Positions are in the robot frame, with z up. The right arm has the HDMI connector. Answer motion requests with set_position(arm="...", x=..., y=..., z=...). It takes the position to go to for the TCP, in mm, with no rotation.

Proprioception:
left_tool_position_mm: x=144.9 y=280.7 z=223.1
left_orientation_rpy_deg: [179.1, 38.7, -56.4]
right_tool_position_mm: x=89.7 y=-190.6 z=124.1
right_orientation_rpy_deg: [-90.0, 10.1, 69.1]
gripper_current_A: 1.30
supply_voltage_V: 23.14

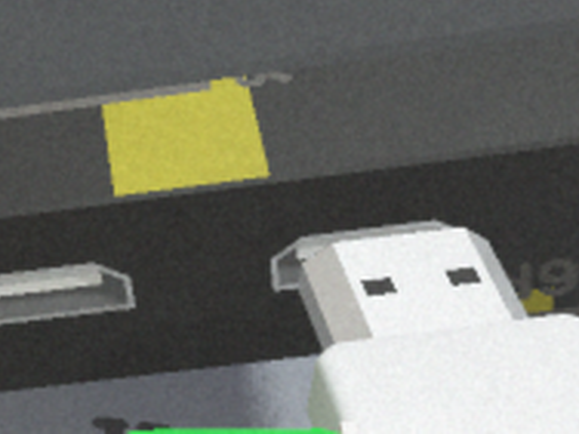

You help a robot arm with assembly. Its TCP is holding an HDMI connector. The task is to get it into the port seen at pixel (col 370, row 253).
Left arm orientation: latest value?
[179.1, 38.7, -56.4]
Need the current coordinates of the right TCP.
x=89.7 y=-190.6 z=124.1
